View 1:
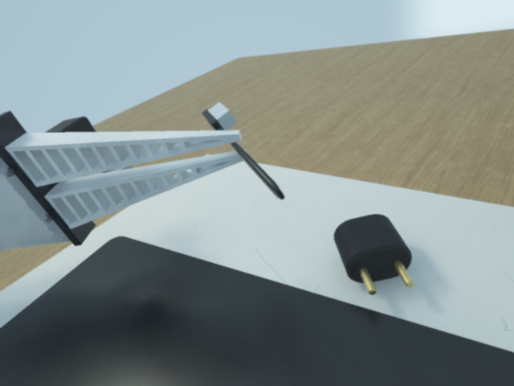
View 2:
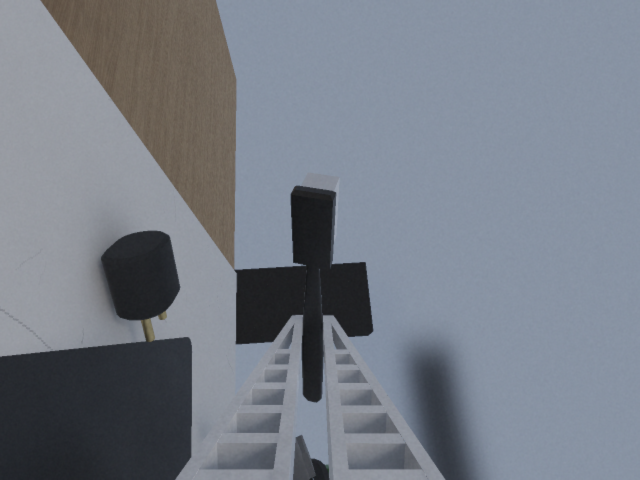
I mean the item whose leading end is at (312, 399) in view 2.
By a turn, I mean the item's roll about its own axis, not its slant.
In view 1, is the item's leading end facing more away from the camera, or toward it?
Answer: Toward
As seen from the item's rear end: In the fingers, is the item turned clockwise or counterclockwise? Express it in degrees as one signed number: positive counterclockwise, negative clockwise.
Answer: -14
